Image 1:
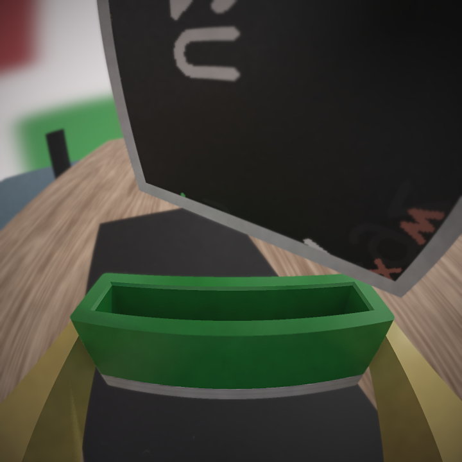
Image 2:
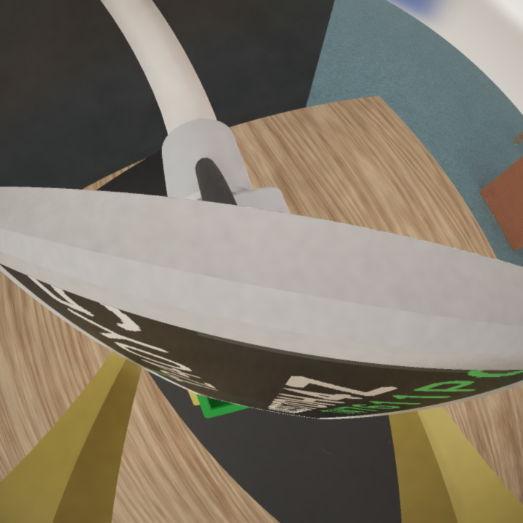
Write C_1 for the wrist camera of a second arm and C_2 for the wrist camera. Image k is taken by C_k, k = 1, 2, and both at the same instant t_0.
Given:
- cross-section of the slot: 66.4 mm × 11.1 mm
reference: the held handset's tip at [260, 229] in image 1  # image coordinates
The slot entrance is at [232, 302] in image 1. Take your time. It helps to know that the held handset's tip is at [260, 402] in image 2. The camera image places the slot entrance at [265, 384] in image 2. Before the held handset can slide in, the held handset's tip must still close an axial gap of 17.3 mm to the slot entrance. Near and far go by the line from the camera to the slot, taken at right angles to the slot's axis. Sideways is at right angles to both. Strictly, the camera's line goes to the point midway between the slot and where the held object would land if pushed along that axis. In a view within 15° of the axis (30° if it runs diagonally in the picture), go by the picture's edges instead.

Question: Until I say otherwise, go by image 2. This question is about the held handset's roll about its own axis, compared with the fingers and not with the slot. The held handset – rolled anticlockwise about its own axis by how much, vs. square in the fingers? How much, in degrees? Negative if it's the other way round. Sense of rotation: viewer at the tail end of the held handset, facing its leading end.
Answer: -10

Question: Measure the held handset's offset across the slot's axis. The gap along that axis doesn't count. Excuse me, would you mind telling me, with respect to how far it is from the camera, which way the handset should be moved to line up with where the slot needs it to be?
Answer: Nearer the camera

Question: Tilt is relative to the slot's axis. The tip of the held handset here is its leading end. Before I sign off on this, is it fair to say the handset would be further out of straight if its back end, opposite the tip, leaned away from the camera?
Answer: No

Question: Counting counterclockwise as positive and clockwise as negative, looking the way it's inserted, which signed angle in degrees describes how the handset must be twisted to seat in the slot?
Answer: 29°

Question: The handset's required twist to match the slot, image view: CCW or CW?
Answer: CCW
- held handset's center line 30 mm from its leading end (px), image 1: [274, 76]
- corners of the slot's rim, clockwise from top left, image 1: [111, 283], [353, 283], [370, 308], [93, 308]
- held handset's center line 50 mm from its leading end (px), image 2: [260, 393]
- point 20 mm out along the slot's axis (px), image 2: [271, 396]
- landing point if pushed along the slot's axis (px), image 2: [256, 391]
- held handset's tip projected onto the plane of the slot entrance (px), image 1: [256, 296]

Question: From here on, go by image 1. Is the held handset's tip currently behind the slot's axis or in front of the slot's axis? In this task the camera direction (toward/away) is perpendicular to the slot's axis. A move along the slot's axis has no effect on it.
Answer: behind

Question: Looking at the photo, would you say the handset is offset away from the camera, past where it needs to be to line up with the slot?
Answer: Yes
